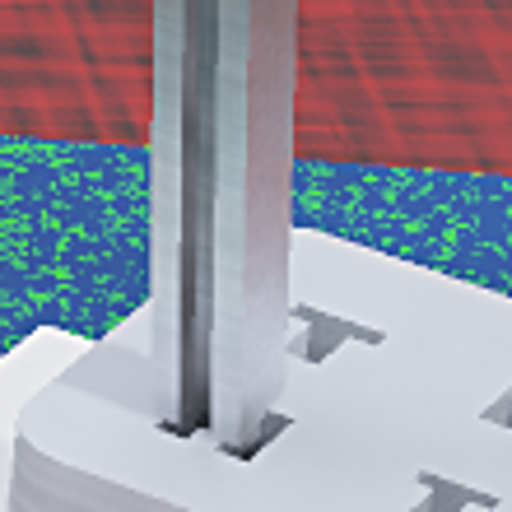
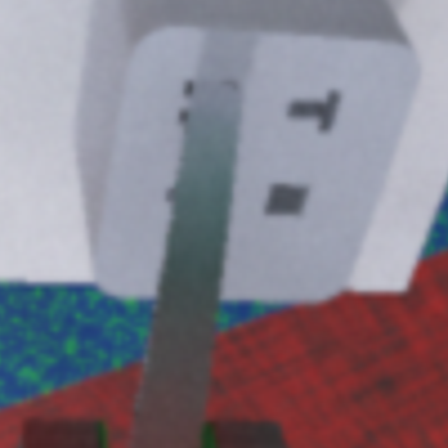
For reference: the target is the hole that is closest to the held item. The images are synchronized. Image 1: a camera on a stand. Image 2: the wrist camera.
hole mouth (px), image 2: [207, 104]
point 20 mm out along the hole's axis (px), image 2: [232, 194]
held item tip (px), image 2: [214, 103]
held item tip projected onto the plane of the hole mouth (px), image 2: [213, 98]

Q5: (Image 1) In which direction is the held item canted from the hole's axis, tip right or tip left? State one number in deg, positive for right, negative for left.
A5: 5
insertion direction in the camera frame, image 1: [-0.11, 0.87, 0.47]

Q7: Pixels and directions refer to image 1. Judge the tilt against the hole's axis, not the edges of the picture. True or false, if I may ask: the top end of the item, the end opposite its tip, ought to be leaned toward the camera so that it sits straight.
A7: False

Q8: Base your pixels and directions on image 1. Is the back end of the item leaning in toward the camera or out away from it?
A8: toward
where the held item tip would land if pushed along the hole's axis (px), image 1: [216, 415]
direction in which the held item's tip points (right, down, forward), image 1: [0.01, 0.75, 0.66]
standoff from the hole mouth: 1.1 mm
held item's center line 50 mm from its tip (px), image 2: [178, 353]
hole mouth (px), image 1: [224, 423]
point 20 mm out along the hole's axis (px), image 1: [259, 181]
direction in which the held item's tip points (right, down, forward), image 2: [0.23, -0.69, 0.68]
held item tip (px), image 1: [218, 402]

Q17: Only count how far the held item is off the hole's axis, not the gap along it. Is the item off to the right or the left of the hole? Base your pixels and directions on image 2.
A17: It's off to the right.
